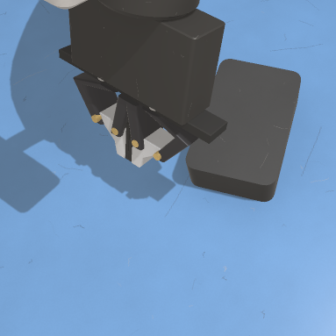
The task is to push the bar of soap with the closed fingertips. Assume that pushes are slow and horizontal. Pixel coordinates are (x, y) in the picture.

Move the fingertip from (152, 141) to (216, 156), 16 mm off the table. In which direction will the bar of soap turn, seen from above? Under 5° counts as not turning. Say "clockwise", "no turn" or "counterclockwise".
counterclockwise
